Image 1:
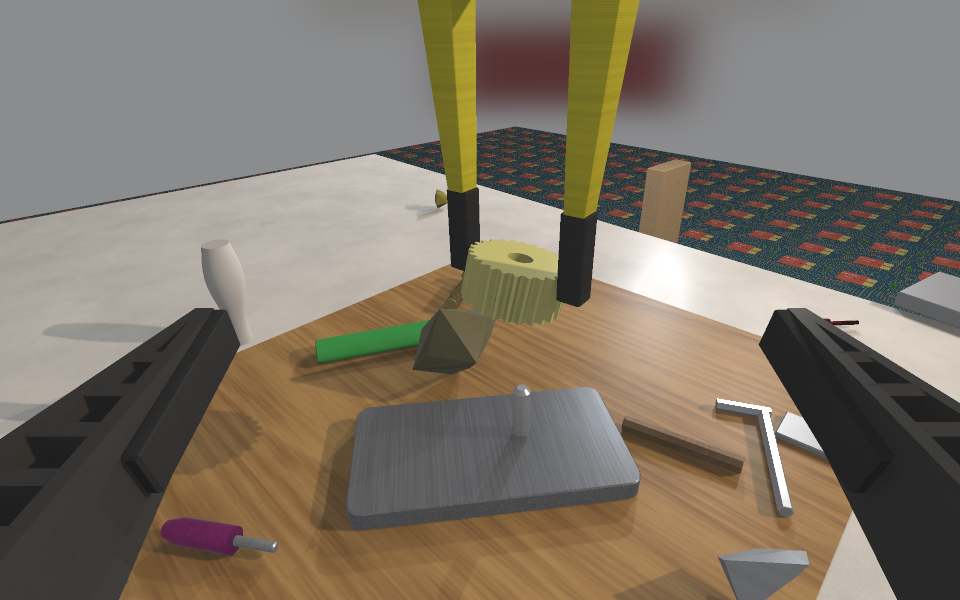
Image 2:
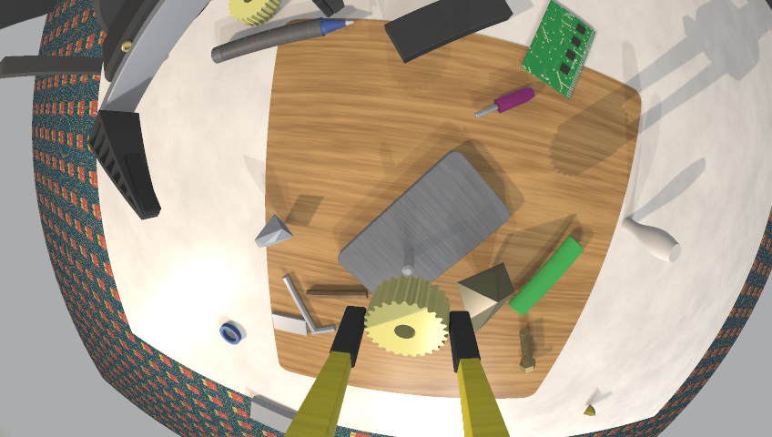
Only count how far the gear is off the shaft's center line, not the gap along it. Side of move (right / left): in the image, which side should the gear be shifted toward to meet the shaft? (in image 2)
Left
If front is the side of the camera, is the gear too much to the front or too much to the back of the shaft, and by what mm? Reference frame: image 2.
Too much to the front, 5.6 mm.
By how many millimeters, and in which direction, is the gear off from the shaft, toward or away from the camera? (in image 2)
5.6 mm toward the camera
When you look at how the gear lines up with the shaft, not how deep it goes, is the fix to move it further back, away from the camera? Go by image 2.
Yes
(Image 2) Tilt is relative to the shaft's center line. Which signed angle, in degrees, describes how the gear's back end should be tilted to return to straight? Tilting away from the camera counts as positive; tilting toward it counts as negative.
-9°
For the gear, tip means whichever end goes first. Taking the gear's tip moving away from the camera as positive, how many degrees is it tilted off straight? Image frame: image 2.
-9°
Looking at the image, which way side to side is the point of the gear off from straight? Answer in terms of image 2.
Right
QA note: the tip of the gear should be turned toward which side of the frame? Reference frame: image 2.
Left
